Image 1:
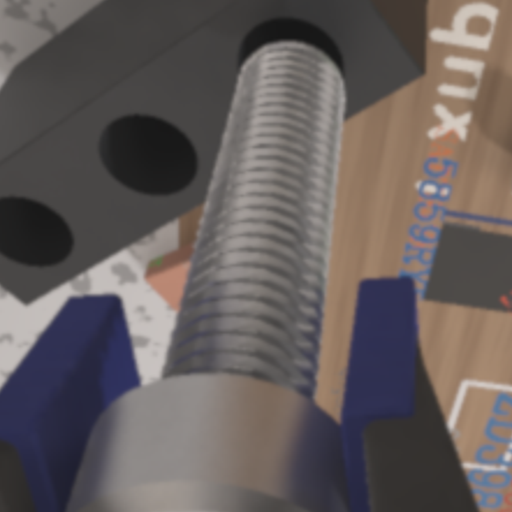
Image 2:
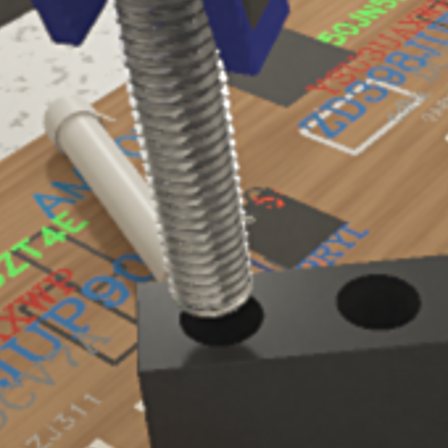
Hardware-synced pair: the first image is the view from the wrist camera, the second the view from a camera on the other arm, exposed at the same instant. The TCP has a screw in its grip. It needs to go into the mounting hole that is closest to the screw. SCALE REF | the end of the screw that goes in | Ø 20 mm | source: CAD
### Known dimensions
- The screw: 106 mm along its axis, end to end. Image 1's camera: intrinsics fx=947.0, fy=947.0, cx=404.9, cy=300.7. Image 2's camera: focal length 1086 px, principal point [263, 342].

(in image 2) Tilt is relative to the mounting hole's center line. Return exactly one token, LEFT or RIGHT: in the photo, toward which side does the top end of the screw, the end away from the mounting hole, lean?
LEFT
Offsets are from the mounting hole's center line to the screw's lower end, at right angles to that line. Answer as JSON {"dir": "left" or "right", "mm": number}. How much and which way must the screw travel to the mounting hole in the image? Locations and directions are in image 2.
{"dir": "right", "mm": 1.6}
